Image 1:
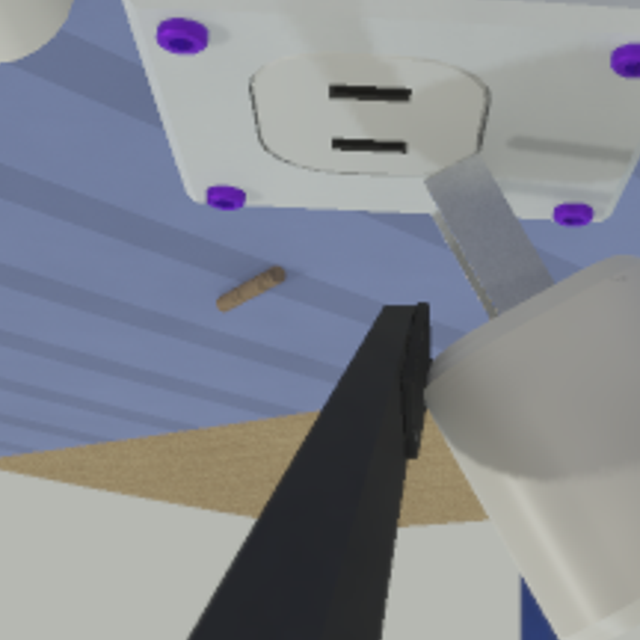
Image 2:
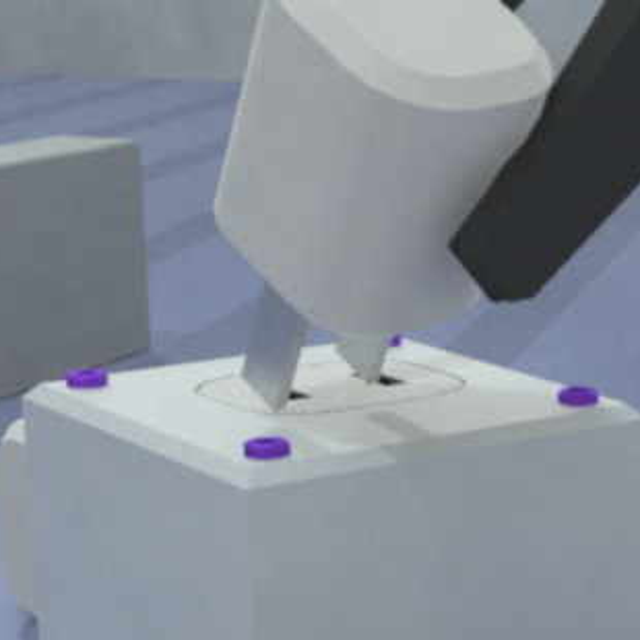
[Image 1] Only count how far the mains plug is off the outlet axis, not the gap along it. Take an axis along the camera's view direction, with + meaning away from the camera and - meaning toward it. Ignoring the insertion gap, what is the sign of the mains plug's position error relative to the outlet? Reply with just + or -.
+
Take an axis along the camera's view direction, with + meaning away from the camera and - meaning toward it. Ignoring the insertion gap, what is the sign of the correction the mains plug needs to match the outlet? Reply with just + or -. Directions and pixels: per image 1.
-
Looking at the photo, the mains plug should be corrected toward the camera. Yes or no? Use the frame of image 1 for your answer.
Yes
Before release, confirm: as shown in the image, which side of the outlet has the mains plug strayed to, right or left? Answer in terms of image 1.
Right
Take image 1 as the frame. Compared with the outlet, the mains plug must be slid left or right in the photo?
Left
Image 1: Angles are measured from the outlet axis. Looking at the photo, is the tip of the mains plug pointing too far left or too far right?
It's pointing too far left.
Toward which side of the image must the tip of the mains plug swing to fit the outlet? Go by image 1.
Right
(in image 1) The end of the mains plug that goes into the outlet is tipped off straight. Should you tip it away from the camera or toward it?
away
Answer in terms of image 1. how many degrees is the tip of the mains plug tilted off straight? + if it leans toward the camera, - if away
+2°
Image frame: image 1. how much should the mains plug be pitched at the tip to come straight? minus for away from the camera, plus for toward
-2°
